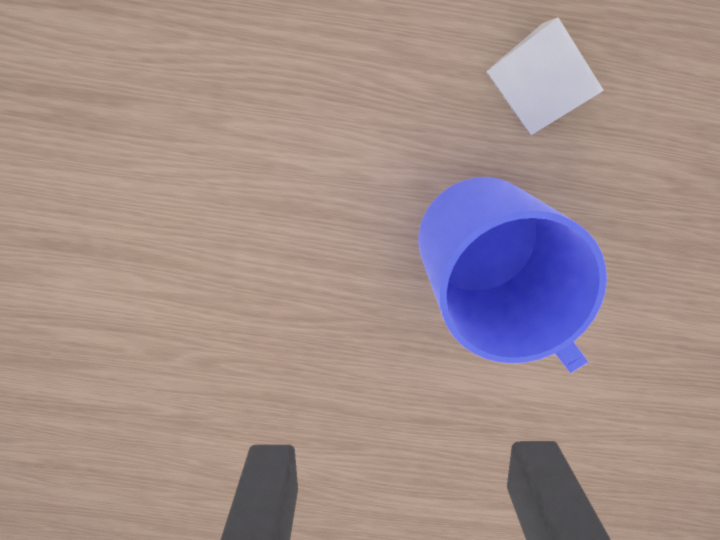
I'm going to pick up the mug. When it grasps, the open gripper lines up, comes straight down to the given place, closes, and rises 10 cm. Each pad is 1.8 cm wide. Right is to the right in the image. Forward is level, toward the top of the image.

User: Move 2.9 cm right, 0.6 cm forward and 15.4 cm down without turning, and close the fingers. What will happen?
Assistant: It's held firmly, and lifts cleanly.
